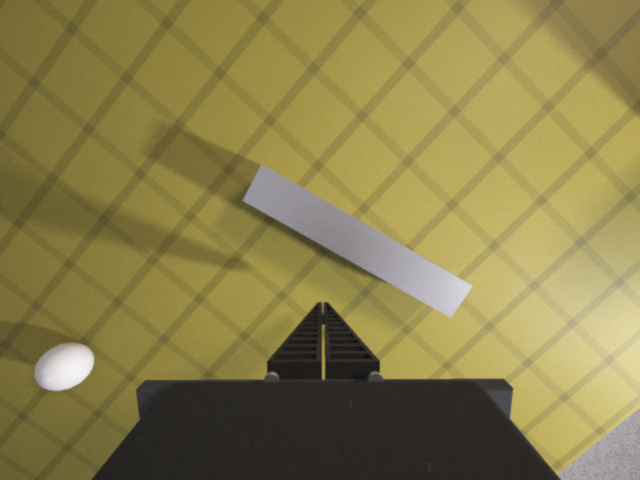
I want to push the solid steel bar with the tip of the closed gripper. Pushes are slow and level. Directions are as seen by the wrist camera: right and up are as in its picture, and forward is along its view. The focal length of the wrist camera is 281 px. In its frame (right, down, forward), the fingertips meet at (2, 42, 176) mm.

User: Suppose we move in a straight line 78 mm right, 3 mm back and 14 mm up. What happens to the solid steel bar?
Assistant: It slides, and turns counterclockwise by about 15° (seen from above).

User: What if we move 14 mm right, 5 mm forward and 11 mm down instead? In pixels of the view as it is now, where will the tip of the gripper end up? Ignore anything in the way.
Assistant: (344, 321)
